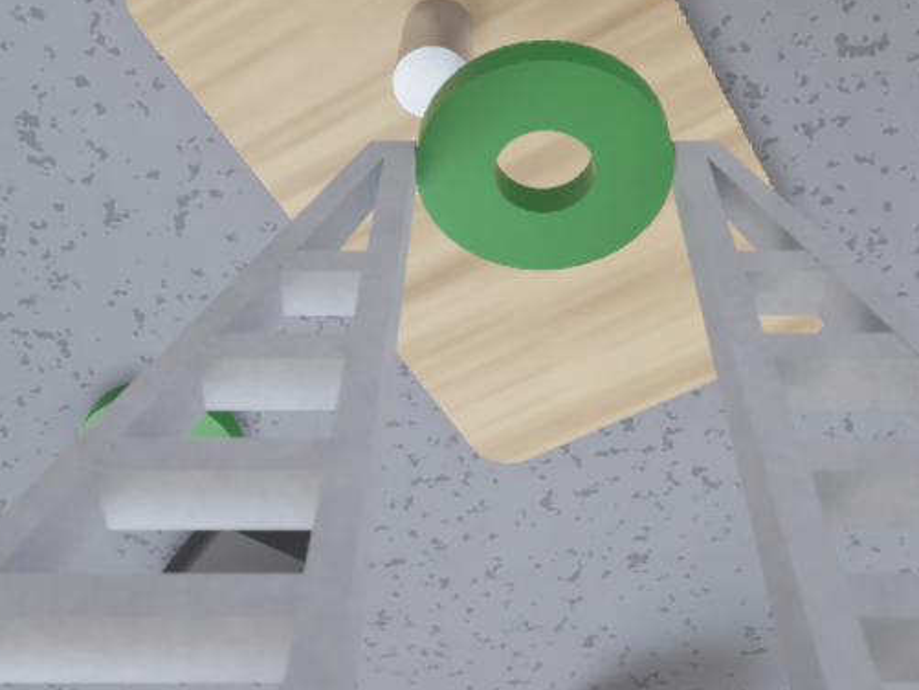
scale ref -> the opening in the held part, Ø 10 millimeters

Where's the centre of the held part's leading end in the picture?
(543, 148)
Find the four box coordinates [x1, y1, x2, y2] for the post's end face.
[393, 47, 472, 118]
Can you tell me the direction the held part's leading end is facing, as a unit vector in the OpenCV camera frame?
[0.00, -0.58, 0.81]
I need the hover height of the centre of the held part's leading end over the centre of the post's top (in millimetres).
15.9 mm
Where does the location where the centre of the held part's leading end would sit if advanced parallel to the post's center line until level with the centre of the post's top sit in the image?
(537, 83)
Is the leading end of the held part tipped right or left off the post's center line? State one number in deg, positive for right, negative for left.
0
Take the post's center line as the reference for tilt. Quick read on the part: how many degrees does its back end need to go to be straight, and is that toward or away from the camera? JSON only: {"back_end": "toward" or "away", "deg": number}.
{"back_end": "toward", "deg": 7}
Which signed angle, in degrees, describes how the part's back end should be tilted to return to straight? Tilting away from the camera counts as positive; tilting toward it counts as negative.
-7°
